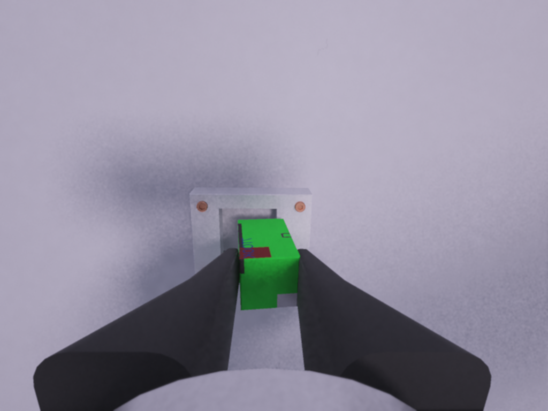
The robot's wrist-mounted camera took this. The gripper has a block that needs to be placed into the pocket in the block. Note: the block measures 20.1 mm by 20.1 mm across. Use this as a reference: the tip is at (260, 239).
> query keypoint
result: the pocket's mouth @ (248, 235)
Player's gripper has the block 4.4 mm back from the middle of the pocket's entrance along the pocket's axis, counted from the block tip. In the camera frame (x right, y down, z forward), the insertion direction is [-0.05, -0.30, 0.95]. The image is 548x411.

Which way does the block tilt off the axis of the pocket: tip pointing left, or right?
Left
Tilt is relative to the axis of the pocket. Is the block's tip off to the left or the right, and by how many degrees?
The left, 5°
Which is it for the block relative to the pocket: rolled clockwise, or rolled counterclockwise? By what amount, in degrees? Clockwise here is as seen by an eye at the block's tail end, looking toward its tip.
0°
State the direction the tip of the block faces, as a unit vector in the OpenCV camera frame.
[-0.13, -0.32, 0.94]
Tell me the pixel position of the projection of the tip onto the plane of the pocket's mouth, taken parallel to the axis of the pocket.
(260, 235)
